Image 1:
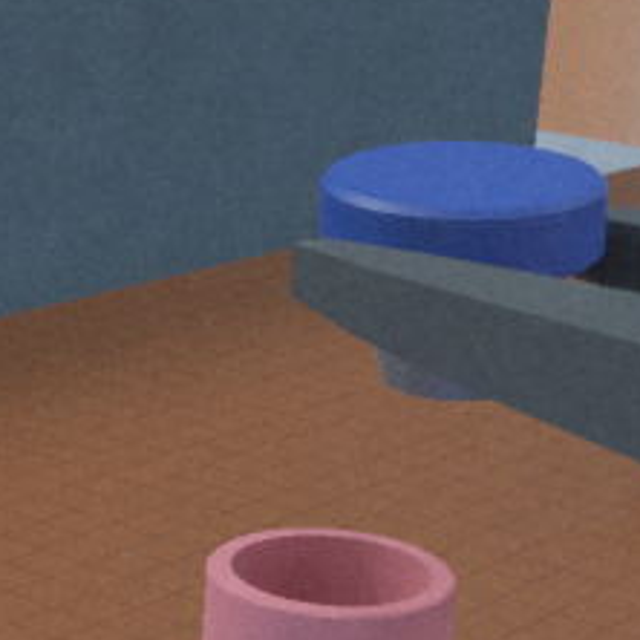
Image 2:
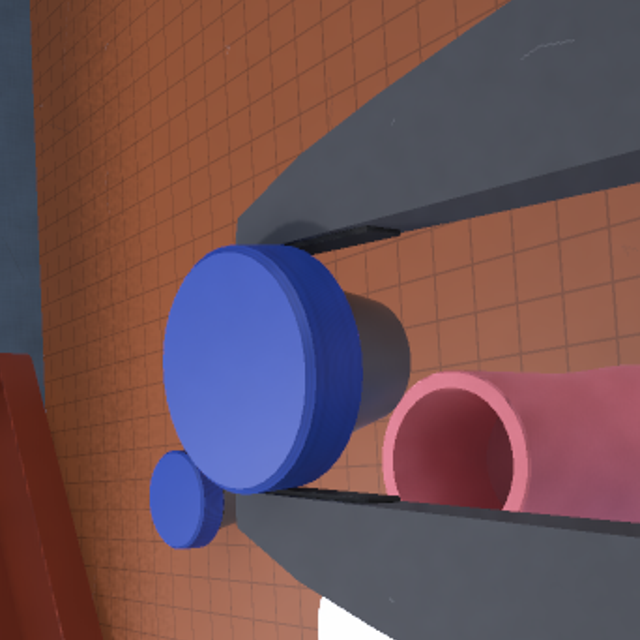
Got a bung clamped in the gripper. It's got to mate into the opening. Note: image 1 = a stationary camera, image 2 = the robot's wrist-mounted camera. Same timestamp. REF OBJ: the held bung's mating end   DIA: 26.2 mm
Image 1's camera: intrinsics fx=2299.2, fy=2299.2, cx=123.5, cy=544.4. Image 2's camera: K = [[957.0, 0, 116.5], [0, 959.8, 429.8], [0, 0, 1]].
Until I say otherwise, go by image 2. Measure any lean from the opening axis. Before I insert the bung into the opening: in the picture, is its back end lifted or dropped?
Dropped
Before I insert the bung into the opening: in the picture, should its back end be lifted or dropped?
Lifted
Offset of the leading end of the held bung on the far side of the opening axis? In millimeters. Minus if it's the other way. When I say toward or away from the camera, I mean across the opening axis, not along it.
-4.3
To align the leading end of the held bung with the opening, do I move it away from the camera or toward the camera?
Away
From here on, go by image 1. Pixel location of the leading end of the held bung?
(455, 376)
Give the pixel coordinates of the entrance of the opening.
(331, 569)
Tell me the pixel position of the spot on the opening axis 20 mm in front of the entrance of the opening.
(343, 425)
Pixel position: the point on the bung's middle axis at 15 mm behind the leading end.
(459, 267)
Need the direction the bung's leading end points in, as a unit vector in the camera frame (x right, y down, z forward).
[0.02, 0.92, 0.40]
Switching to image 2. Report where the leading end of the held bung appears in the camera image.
(364, 360)
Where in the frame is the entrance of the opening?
(449, 463)
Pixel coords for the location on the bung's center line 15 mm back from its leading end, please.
(292, 366)
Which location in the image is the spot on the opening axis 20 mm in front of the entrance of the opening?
(366, 466)
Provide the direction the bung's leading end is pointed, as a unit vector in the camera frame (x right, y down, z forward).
[0.86, -0.10, 0.49]
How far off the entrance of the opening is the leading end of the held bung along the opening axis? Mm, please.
24.8 mm
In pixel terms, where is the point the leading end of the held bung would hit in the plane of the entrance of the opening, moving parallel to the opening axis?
(469, 364)
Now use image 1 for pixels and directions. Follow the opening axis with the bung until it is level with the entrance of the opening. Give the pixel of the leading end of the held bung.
(438, 550)
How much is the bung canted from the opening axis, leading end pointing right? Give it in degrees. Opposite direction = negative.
3
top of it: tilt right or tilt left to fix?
right
